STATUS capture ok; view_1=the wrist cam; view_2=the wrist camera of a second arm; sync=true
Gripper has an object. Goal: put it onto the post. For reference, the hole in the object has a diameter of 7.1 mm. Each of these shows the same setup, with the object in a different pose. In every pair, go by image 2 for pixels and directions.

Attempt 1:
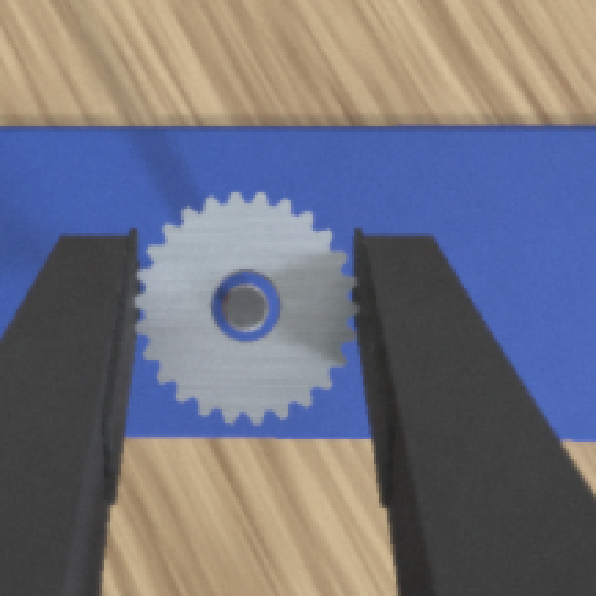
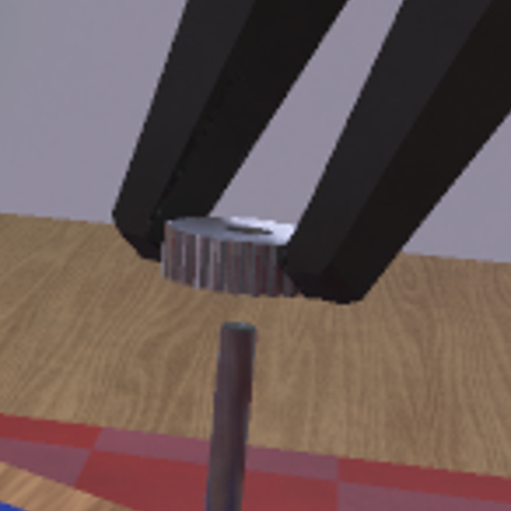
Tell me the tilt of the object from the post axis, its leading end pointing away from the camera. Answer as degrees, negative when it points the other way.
0
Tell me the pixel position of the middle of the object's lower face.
x=242, y=281
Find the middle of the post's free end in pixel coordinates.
x=239, y=325
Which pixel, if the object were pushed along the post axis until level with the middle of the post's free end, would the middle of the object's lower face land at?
x=239, y=325
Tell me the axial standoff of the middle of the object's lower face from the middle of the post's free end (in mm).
6 mm

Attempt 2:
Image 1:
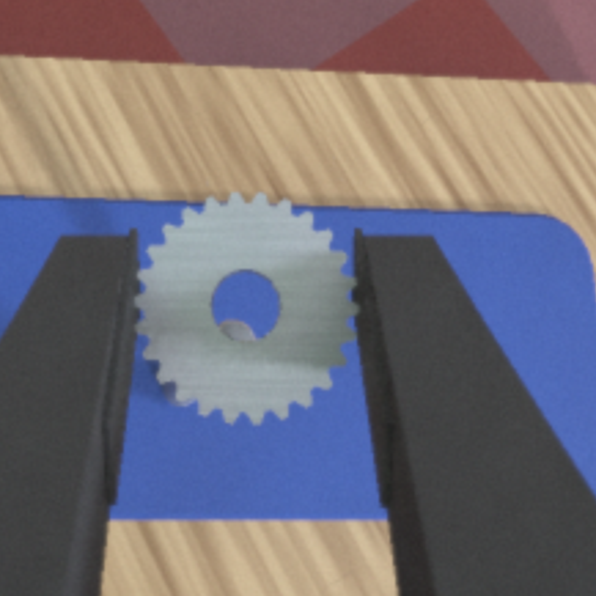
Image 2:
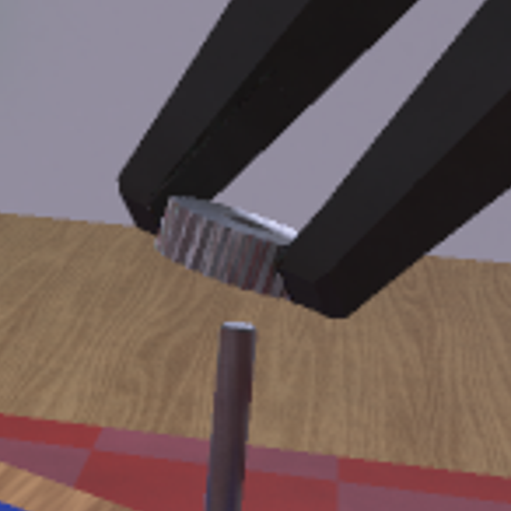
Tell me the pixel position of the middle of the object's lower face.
x=232, y=272
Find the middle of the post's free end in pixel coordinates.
x=239, y=325
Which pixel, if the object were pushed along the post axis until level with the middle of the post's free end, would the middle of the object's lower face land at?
x=227, y=326
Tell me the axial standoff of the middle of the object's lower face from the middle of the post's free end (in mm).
8 mm

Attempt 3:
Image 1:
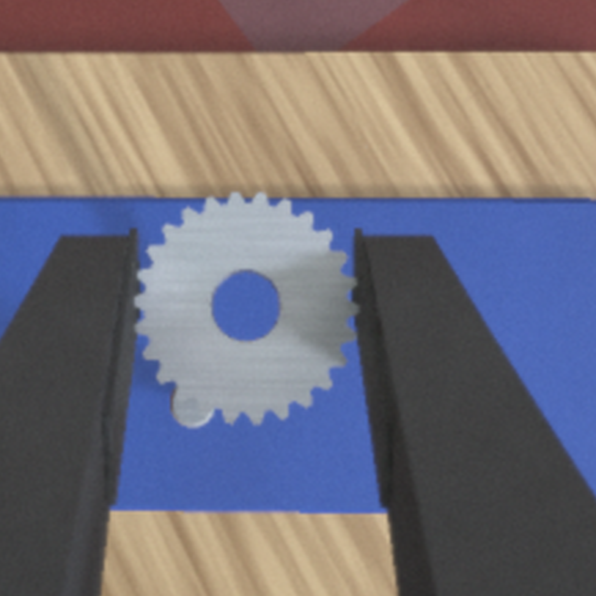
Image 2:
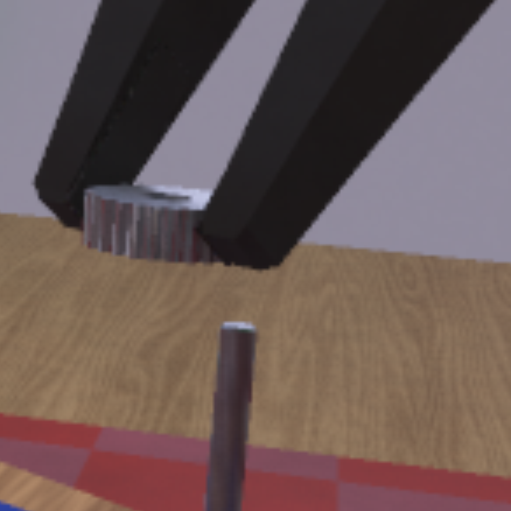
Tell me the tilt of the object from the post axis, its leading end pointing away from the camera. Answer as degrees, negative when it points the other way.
0
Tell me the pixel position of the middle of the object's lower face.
x=163, y=248
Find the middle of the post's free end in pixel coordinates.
x=239, y=325
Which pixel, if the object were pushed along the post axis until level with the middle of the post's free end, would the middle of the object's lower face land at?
x=157, y=322
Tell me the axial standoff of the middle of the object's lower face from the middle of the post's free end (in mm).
11 mm

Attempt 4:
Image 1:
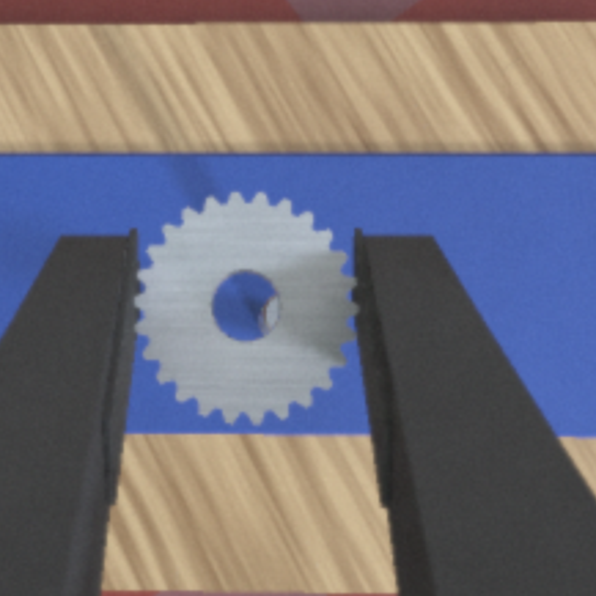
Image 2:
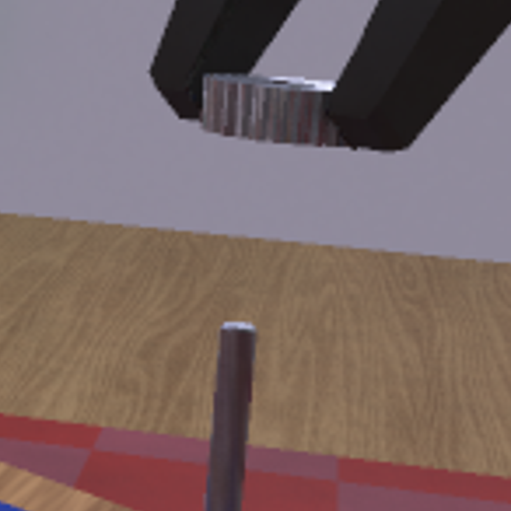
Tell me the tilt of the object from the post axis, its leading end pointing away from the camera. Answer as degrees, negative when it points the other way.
-1
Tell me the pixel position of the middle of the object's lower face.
x=284, y=135
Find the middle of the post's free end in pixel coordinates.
x=239, y=325
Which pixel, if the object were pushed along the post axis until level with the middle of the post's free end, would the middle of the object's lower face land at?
x=266, y=332
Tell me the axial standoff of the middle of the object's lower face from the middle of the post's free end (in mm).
28 mm

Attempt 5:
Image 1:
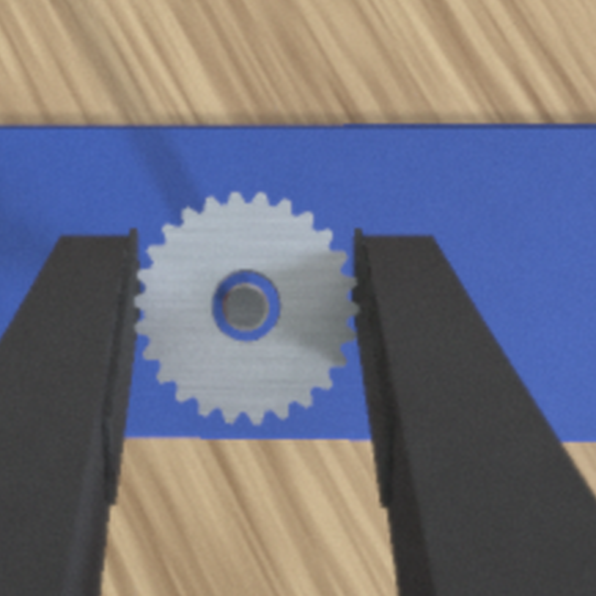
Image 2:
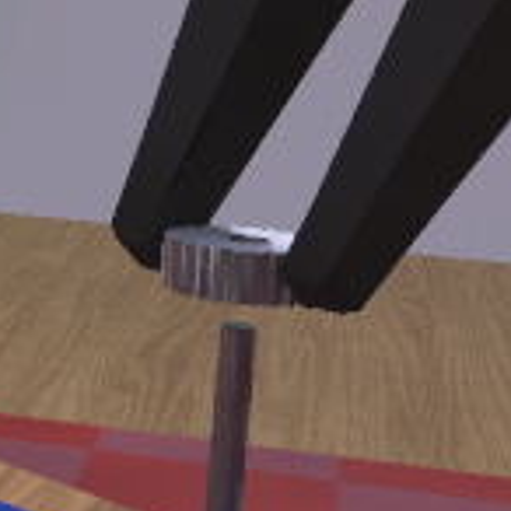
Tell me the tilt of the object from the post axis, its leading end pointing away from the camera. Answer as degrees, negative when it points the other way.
0
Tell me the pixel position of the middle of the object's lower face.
x=242, y=290
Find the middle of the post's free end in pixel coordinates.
x=239, y=325
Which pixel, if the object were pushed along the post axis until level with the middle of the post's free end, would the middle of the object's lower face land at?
x=238, y=325
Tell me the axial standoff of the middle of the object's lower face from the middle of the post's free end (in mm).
5 mm

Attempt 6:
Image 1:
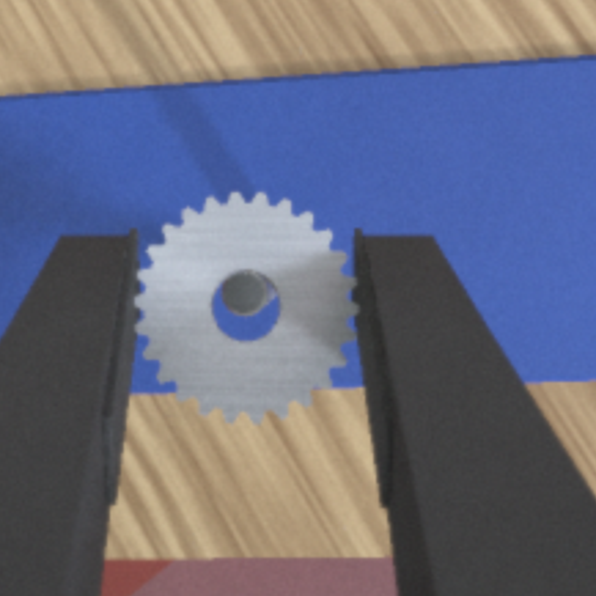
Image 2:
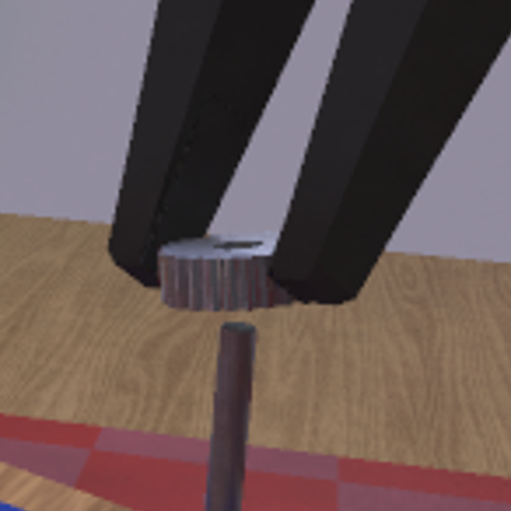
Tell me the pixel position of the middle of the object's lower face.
x=242, y=295
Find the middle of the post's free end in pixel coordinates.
x=239, y=325
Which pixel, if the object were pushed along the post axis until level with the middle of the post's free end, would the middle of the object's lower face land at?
x=240, y=323
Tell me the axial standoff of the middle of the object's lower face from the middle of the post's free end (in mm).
4 mm
